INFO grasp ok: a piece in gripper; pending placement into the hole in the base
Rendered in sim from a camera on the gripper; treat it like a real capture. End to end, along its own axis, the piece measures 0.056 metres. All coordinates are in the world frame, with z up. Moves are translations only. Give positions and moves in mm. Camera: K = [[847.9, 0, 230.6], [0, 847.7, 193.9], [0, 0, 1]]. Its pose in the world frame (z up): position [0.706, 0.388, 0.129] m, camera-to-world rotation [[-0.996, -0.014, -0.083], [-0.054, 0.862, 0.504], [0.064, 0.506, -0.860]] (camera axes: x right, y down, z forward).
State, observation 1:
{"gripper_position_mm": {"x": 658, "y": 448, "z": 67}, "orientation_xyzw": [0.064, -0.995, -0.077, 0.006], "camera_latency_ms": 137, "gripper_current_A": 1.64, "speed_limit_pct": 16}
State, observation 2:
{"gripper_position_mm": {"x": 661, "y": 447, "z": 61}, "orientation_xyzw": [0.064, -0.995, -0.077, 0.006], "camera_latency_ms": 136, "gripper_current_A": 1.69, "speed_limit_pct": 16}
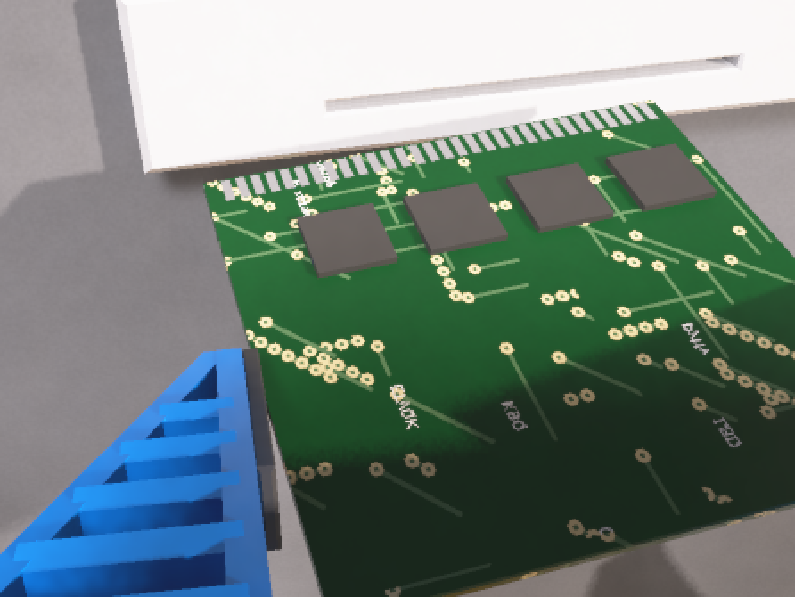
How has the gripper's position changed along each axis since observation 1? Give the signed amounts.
{"x": 3, "y": -1, "z": -6}
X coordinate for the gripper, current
661
